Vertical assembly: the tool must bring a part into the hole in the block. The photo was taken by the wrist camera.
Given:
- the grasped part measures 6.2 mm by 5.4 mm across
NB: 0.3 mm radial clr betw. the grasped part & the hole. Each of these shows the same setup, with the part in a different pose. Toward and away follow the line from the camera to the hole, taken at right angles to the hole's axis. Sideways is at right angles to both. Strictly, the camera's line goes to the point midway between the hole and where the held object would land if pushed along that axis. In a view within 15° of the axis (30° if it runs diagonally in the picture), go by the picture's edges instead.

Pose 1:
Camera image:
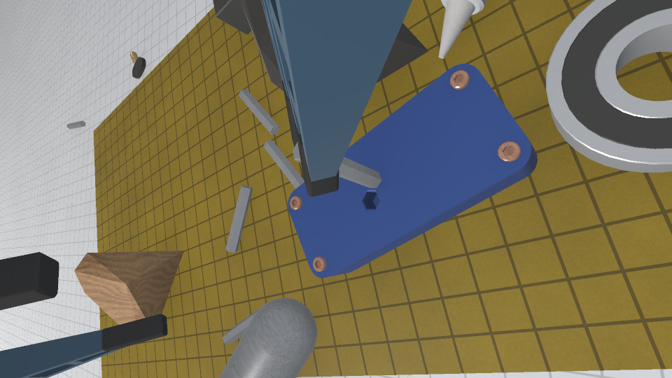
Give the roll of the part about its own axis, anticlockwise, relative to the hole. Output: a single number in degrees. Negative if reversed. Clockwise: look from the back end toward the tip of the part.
-4
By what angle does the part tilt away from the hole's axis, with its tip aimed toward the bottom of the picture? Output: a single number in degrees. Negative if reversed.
6
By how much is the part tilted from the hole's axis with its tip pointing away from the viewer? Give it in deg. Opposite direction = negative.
-6
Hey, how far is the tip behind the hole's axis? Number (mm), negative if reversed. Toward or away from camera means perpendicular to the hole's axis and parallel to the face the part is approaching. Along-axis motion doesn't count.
-1
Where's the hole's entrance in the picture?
[370, 199]

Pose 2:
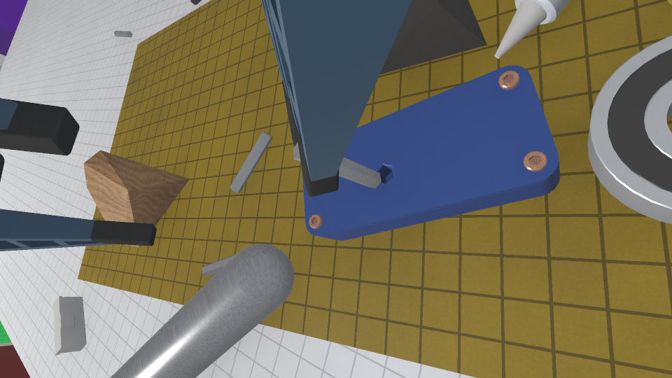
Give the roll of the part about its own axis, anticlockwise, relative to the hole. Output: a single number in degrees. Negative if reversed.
3
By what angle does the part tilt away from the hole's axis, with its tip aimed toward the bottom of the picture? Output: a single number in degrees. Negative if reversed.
-4
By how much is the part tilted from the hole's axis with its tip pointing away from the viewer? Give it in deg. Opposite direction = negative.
-4
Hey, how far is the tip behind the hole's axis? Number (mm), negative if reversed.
1
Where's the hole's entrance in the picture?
[384, 173]

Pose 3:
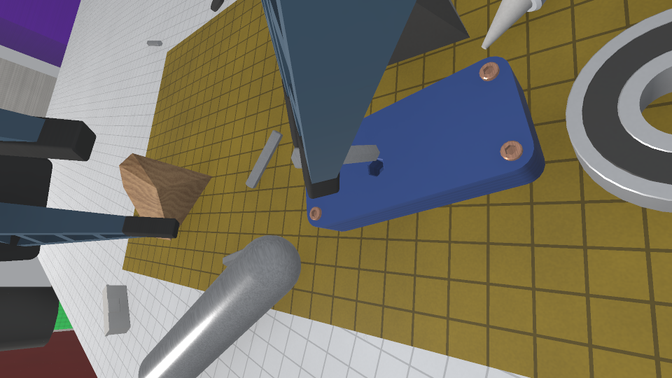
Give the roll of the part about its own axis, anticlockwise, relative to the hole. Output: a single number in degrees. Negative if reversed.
10
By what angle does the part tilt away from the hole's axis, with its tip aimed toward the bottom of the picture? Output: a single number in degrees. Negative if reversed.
-17
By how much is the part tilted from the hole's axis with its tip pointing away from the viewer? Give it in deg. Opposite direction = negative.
9
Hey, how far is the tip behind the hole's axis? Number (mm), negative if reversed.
-1
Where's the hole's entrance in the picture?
[375, 167]

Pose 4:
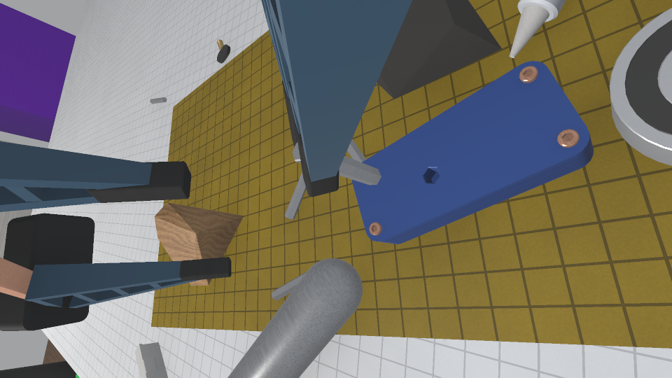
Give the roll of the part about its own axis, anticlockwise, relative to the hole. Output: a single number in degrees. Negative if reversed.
6
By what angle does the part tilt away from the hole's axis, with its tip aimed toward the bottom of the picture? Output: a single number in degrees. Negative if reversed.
-1
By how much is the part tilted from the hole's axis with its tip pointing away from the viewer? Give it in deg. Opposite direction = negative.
1
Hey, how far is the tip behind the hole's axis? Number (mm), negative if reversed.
5
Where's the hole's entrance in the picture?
[431, 175]

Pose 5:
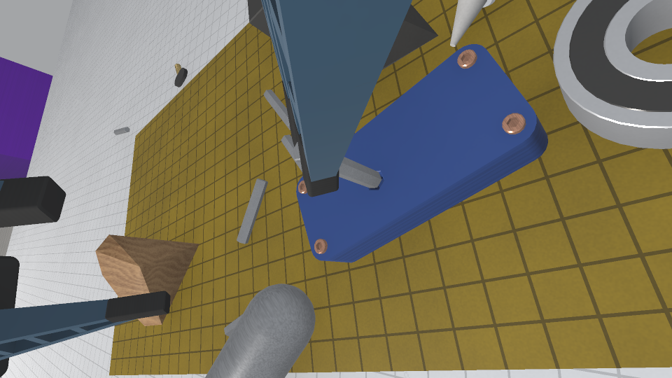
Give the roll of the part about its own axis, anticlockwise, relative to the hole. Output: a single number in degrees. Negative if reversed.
0
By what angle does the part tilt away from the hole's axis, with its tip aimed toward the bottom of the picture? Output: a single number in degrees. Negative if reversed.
0
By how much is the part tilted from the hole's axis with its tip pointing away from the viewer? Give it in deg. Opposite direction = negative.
0
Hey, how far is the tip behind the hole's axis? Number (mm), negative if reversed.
0
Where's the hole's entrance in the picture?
[374, 180]

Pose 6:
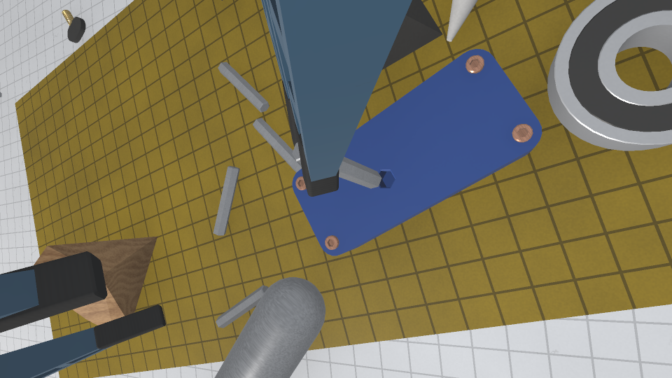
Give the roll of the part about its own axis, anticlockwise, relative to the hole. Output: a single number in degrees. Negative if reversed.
11
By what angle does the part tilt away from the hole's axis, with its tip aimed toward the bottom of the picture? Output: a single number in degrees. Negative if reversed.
10
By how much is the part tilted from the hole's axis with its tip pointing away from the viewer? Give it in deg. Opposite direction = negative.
-17
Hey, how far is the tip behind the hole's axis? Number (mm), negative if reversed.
2
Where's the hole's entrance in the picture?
[385, 178]

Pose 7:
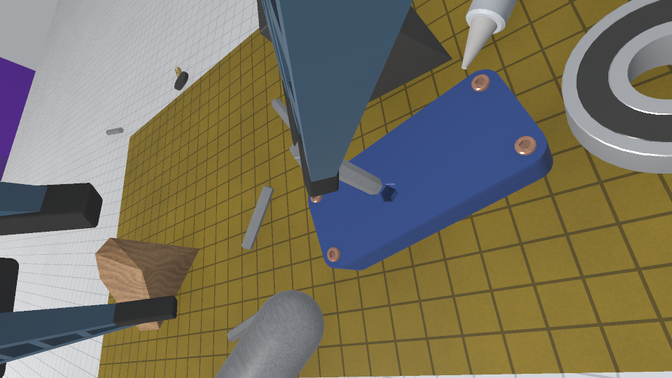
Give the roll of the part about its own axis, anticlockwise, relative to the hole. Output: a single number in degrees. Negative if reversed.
0
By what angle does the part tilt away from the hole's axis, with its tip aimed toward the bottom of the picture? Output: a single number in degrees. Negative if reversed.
1
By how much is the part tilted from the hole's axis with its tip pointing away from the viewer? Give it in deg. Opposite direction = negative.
-5
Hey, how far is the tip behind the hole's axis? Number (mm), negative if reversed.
0
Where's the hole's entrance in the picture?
[389, 192]

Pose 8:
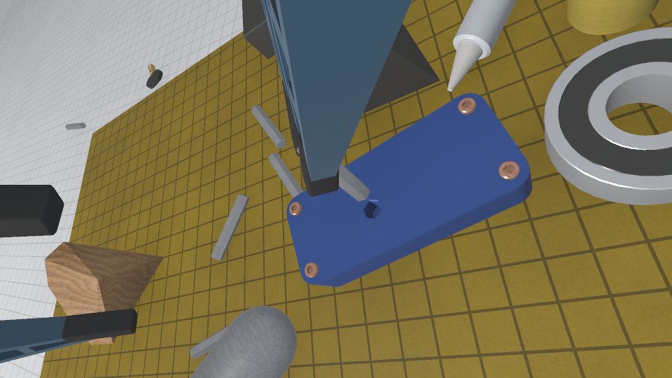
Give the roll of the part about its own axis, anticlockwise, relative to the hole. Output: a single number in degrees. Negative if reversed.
17
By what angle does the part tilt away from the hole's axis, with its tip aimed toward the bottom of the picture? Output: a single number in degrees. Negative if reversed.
5
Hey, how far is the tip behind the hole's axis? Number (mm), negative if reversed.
3
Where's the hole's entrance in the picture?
[372, 209]
